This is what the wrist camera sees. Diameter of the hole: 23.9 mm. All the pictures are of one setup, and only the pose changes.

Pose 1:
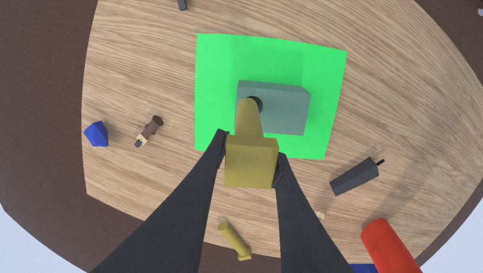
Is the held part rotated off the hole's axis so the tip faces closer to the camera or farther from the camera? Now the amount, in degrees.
0 degrees
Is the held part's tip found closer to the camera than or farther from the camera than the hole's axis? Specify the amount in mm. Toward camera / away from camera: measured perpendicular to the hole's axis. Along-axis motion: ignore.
closer, 3 mm
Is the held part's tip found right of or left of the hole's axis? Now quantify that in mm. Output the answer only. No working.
left, 5 mm
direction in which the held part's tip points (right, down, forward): [0.01, -0.40, 0.92]

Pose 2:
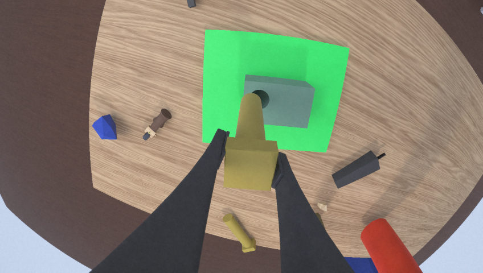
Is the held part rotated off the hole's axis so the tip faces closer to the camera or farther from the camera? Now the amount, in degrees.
closer, 2 degrees
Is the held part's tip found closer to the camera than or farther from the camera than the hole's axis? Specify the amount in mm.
closer, 5 mm
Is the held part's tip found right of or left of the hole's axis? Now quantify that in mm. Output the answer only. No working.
left, 9 mm
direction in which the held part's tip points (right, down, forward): [0.05, -0.46, 0.89]

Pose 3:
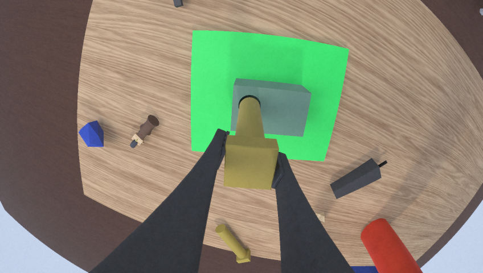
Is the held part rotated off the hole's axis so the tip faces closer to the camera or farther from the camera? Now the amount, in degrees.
0 degrees
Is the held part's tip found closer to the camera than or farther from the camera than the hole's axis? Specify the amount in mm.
0 mm
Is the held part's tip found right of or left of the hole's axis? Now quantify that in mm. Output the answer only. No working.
0 mm
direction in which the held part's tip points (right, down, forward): [0.03, -0.41, 0.91]
